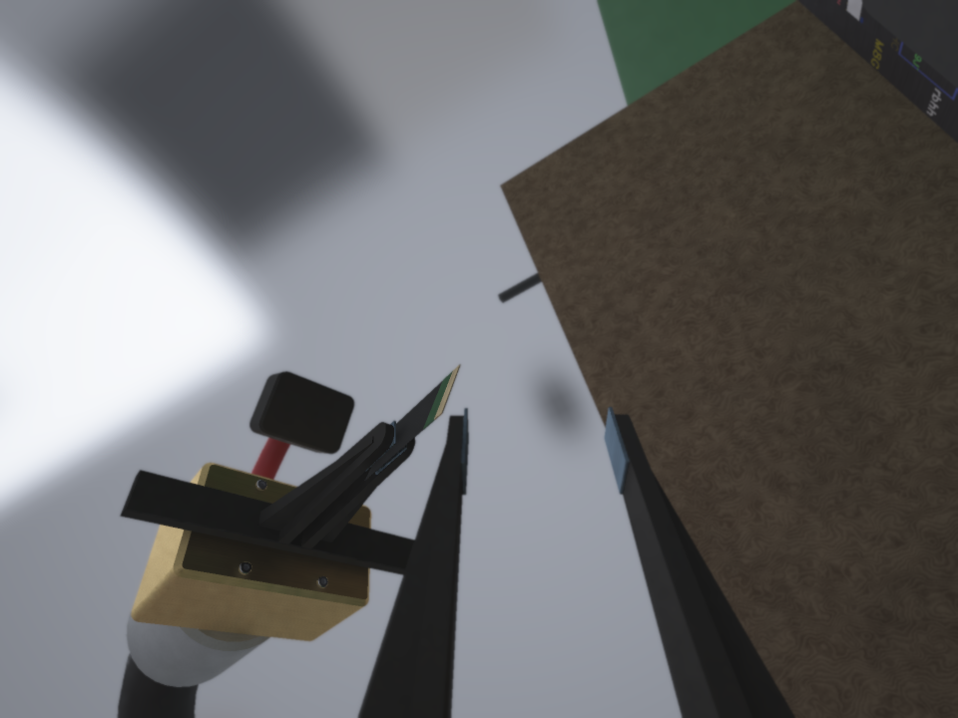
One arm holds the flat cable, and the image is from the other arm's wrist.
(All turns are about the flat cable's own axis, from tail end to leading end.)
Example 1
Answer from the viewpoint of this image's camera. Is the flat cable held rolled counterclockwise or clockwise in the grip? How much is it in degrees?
clockwise, 21.4°
